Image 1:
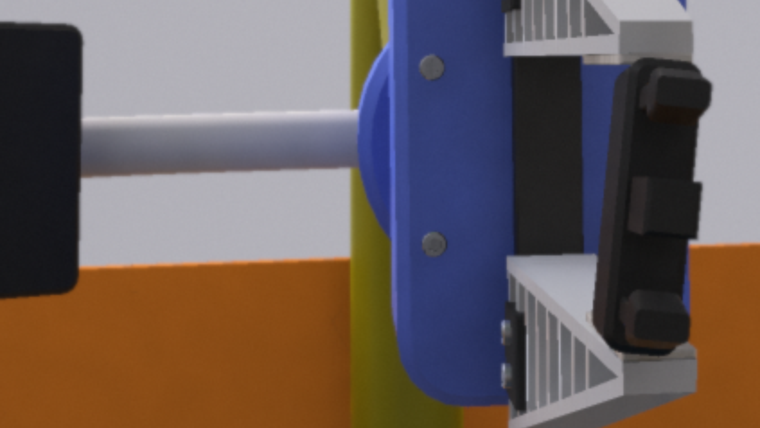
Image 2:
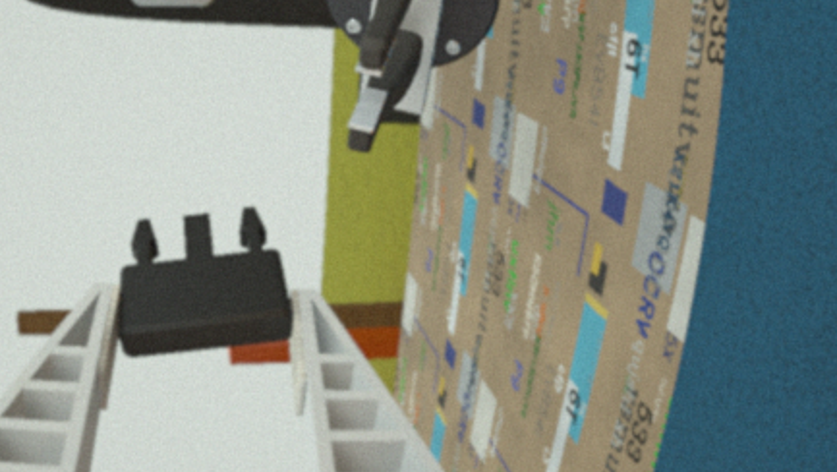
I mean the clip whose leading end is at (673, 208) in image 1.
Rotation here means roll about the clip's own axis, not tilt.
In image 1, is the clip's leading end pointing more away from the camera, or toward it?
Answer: Toward
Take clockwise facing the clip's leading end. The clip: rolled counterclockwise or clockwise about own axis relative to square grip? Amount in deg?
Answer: 7 deg clockwise
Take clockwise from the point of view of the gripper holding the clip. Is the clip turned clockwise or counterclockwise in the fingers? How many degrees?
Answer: 7 deg counterclockwise
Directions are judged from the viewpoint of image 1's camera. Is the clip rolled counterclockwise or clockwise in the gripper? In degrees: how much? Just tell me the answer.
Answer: 7 deg clockwise
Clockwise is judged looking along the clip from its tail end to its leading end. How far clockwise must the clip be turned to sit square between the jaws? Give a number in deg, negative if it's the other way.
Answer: 7
